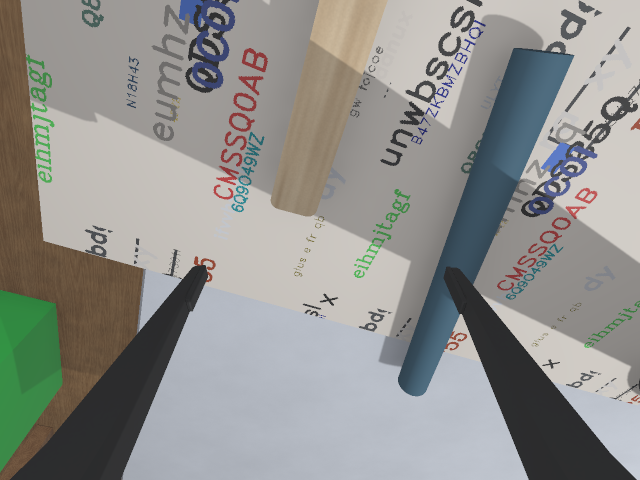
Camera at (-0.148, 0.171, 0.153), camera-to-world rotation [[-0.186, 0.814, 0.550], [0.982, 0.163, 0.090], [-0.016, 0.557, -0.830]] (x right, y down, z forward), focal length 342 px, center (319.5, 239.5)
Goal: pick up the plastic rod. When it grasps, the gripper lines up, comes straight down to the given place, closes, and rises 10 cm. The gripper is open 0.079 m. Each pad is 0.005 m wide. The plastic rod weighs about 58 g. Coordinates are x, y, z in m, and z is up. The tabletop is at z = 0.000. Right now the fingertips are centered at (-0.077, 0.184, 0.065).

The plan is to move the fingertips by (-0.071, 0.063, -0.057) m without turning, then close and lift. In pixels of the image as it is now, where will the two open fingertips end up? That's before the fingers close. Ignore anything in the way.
(422, 54) and (636, 54)

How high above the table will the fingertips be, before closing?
0.008 m

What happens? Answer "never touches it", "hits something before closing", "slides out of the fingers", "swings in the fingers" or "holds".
holds

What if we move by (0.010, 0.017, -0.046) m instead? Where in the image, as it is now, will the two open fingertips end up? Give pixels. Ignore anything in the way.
(273, 231) and (443, 232)

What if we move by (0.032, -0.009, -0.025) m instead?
(201, 286) and (380, 287)

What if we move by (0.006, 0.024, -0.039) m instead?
(287, 234) and (466, 235)

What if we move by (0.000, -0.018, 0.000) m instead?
(151, 261) and (391, 263)

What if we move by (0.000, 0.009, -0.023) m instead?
(248, 237) and (450, 238)

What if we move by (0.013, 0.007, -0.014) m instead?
(235, 275) and (437, 276)

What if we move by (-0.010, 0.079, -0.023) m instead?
(425, 245) and (629, 246)

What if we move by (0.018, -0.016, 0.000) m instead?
(162, 301) and (382, 303)
